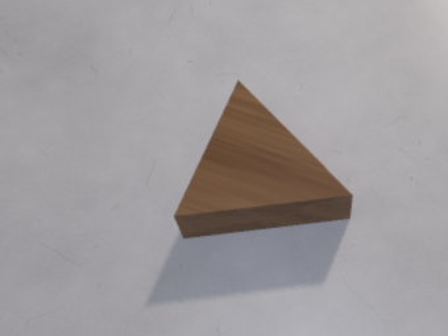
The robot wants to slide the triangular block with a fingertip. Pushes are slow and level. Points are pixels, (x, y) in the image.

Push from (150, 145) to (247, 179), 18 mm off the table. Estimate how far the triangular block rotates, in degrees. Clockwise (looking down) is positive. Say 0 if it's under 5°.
-25

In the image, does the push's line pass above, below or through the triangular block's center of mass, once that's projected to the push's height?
Below it

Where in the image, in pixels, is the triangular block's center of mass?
(257, 175)
